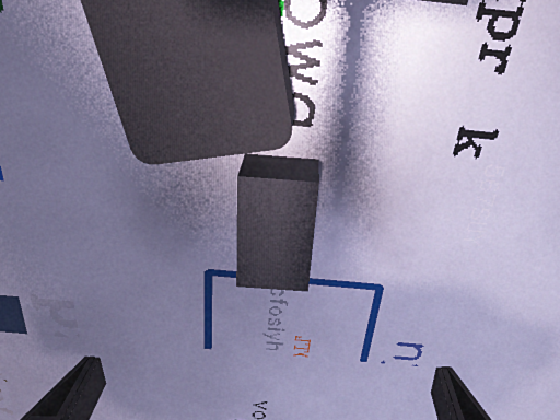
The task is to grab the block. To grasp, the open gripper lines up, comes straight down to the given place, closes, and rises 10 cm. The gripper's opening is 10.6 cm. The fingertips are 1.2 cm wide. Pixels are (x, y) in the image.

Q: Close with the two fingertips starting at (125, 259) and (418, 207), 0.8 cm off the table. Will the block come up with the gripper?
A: Yes
